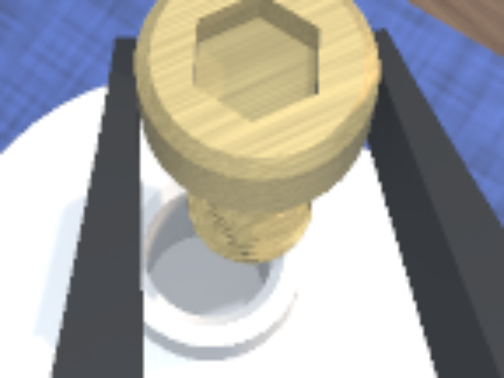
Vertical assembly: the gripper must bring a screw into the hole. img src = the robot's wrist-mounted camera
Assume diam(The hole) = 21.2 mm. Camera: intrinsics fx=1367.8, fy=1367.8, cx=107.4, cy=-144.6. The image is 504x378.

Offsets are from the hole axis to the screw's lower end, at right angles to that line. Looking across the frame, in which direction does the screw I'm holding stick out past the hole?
To the right.
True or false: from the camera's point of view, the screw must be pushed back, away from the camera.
False
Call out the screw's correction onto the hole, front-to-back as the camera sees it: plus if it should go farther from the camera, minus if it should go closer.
-4 mm
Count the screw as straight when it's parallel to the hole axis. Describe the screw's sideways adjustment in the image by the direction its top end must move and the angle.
Right, 2°
